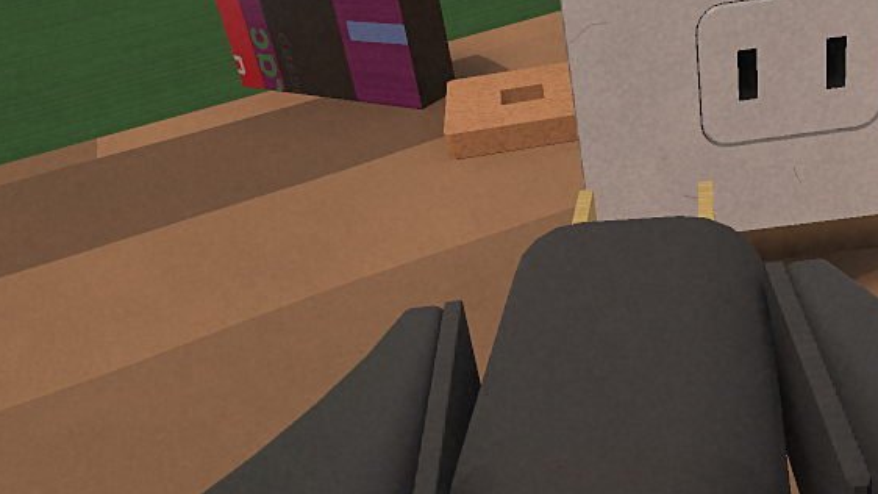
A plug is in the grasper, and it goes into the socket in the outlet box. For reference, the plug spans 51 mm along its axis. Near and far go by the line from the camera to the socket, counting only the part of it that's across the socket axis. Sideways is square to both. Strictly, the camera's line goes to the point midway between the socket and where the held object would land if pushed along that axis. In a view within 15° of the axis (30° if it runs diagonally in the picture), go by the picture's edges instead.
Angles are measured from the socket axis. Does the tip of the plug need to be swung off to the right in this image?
No.

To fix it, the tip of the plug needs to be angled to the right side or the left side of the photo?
It needs to be angled to the left side.

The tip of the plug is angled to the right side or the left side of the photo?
It is angled to the right side.

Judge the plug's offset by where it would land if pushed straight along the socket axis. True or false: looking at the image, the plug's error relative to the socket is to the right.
False
